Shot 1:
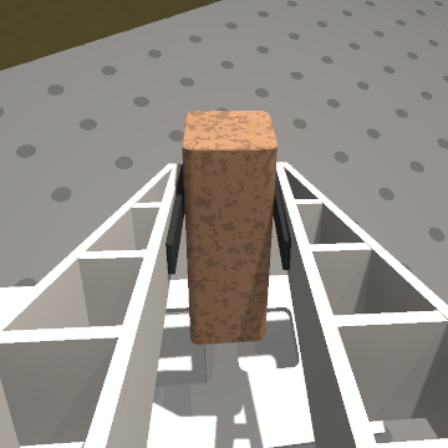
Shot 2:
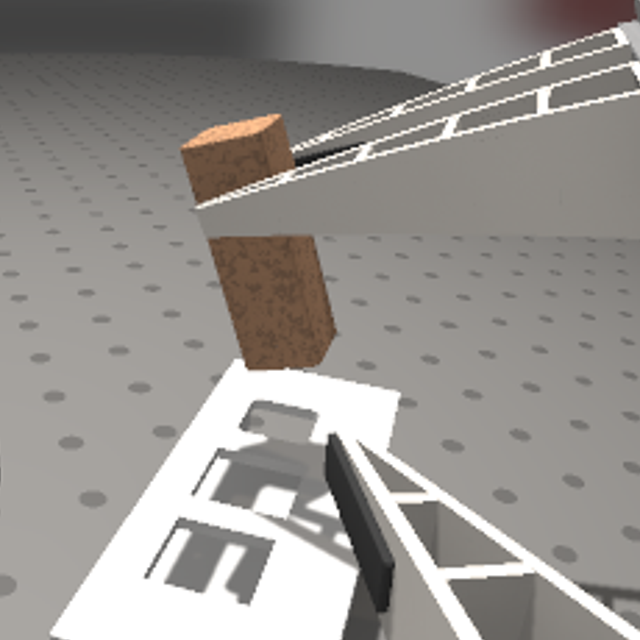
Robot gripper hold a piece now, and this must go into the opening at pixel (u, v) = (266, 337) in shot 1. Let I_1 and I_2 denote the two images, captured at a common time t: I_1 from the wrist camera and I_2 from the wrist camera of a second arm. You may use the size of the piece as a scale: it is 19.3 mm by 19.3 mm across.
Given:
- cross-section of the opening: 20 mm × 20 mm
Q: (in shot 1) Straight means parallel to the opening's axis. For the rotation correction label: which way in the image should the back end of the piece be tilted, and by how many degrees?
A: Right, 13°
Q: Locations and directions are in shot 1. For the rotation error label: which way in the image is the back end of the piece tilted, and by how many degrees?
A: Left, 13°
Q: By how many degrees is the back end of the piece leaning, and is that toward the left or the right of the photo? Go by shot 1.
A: 13°, toward the left.
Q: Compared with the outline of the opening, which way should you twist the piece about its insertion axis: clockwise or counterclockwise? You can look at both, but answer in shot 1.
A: Twist it counterclockwise.
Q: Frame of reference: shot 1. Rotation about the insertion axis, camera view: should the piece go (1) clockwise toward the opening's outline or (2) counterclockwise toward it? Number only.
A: 2
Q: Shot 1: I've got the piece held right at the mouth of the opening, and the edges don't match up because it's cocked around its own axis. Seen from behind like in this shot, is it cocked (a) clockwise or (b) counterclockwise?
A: a
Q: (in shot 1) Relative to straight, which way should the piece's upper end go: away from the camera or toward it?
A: Its upper end should go toward the camera.
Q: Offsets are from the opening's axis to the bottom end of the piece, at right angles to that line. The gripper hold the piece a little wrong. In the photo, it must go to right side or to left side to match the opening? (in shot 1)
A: Right side
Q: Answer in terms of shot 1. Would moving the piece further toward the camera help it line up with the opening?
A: No
